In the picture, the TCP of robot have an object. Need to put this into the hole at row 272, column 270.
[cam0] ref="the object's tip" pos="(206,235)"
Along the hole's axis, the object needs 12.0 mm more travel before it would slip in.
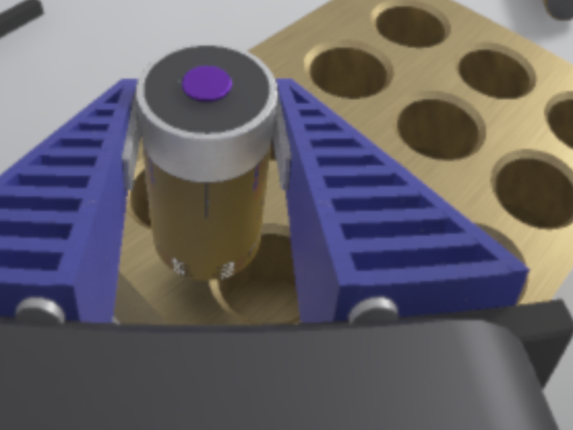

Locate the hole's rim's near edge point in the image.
(272,319)

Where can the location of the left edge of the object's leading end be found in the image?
(153,233)

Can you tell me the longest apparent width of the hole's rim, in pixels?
107 px

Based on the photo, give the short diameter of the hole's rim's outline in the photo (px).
90 px

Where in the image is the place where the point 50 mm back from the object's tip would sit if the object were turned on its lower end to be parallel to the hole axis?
(195,81)

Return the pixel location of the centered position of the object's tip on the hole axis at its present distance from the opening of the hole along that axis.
(272,247)

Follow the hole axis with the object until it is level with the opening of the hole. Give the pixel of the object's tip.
(208,261)

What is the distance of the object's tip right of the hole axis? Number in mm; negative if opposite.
-16

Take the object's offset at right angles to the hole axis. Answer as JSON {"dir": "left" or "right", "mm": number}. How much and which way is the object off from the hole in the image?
{"dir": "left", "mm": 16}

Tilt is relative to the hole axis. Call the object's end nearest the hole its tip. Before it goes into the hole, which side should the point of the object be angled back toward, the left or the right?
It should be angled back toward the right.

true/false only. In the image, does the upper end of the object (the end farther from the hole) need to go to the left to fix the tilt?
true

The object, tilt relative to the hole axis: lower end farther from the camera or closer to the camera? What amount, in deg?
Farther, 1°

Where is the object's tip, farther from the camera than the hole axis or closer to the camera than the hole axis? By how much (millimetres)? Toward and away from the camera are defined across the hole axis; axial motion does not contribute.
Farther, 4 mm

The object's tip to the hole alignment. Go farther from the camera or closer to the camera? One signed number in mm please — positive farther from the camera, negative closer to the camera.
-4

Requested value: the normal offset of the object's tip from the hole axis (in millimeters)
16 mm
